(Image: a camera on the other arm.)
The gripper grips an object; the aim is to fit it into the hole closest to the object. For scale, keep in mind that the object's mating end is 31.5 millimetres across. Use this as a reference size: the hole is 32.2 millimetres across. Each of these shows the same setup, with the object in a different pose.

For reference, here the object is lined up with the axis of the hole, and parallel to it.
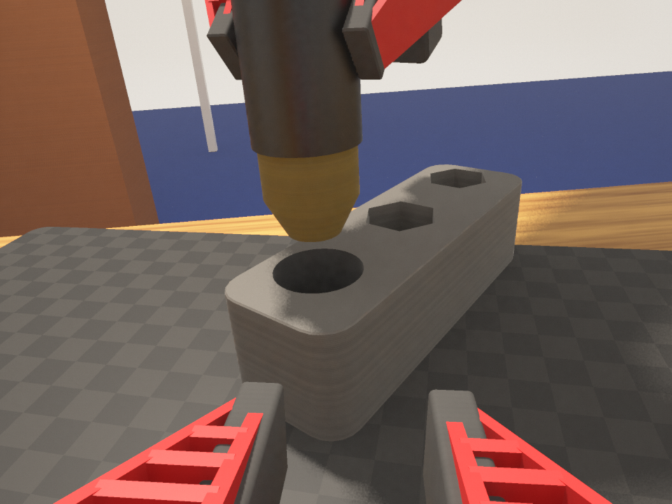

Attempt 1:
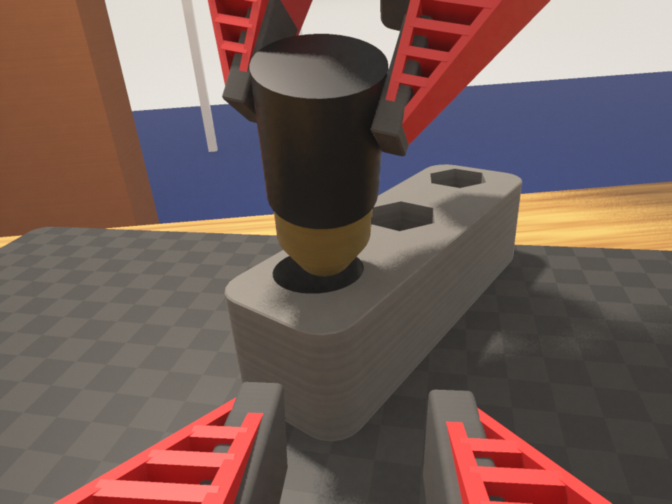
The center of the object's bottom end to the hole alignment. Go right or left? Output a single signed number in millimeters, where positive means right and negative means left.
-2.6
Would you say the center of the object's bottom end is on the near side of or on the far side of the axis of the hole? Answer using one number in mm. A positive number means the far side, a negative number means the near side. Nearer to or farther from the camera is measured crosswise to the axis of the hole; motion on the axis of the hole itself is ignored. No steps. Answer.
3.0
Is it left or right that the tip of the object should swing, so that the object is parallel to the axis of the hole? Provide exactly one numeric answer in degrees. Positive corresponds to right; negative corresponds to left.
2
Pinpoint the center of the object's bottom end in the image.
(324, 256)
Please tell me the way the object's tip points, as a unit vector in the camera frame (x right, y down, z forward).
[0.00, 0.68, 0.73]

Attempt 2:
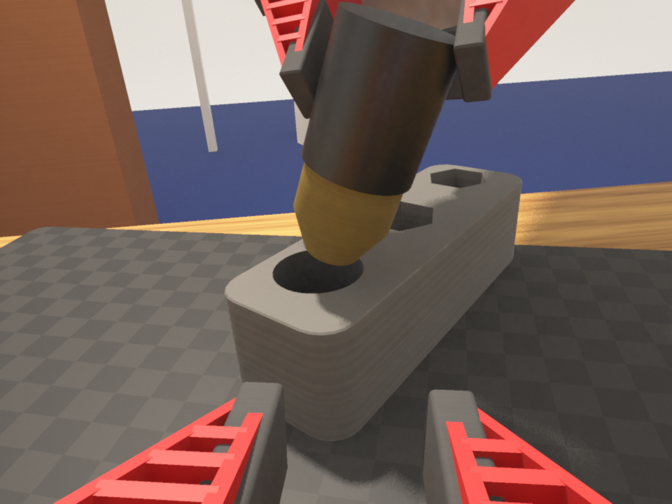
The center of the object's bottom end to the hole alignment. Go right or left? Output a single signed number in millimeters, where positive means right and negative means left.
-5.0
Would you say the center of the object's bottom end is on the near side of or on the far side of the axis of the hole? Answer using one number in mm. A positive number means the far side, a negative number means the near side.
-5.7
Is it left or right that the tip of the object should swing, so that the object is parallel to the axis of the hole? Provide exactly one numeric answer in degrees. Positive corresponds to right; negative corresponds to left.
18
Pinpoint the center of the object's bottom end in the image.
(331, 248)
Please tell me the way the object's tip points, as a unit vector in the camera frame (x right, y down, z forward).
[-0.26, 0.81, 0.52]

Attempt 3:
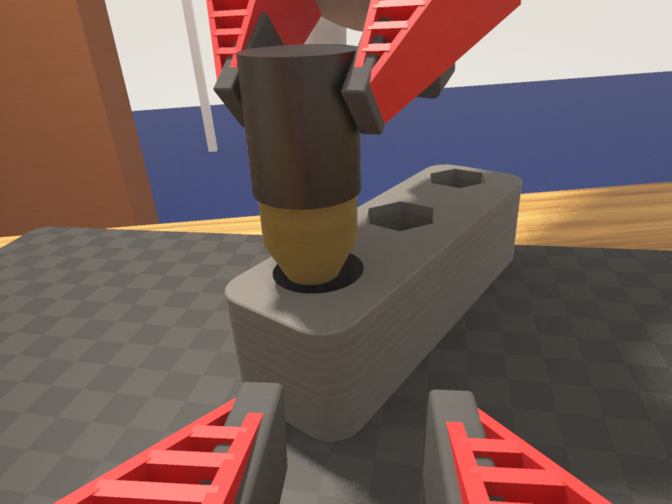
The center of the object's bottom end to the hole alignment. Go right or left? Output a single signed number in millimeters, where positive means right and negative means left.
2.0
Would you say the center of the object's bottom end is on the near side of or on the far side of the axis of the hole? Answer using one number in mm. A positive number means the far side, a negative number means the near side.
-2.6
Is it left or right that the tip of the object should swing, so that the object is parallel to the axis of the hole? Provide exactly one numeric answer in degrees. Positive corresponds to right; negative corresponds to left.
1
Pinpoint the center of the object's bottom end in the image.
(312, 271)
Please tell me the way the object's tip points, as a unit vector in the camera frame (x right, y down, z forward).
[0.03, 0.89, 0.46]
